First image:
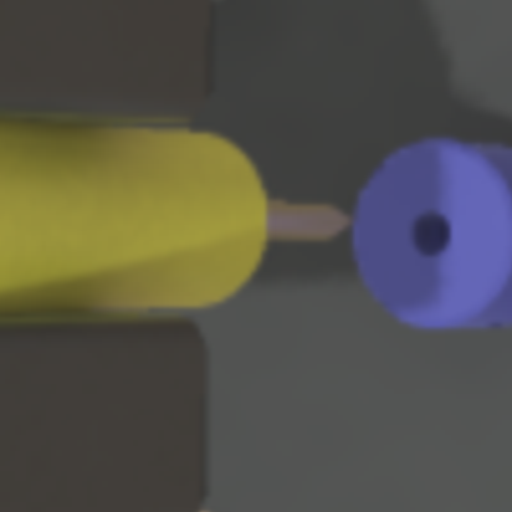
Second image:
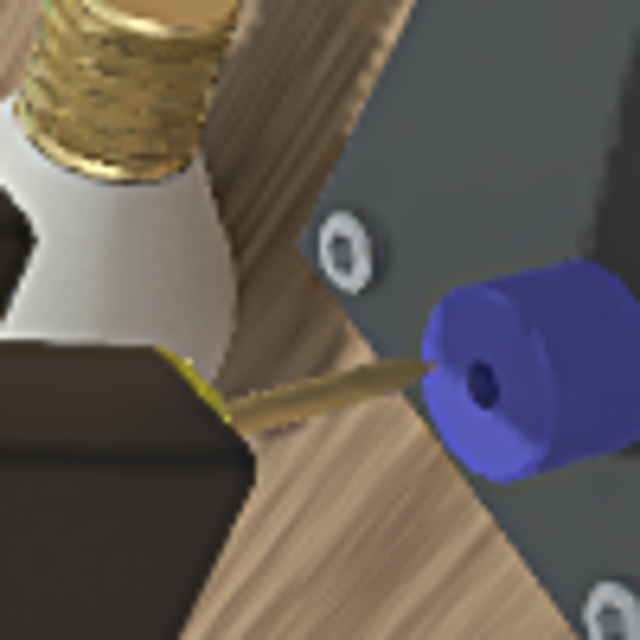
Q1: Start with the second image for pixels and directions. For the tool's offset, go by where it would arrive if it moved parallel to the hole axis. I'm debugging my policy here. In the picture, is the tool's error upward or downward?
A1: Upward

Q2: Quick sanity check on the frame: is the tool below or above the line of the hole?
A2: Above

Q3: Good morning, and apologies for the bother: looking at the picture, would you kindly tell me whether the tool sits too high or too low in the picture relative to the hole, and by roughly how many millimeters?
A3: Too high, by 1.8 mm

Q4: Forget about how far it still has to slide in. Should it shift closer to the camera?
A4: No
